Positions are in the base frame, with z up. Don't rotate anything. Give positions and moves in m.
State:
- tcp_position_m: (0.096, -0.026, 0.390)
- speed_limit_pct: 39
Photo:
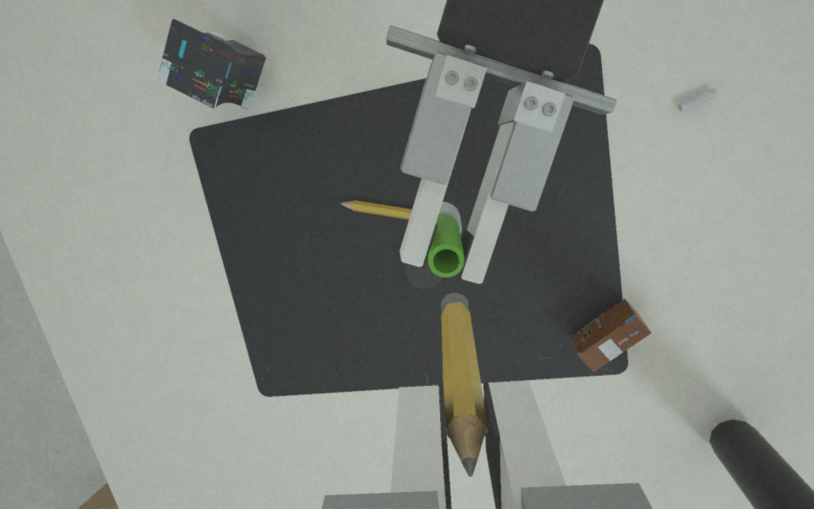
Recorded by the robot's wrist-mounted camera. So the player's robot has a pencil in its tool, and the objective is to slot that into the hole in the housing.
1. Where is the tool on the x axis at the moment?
0.096 m
